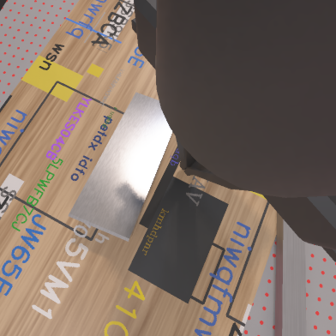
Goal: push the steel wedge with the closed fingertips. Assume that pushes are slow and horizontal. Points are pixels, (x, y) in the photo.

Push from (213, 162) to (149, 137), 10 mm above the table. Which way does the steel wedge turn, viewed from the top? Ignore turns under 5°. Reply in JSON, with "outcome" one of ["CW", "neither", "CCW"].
{"outcome": "CCW"}
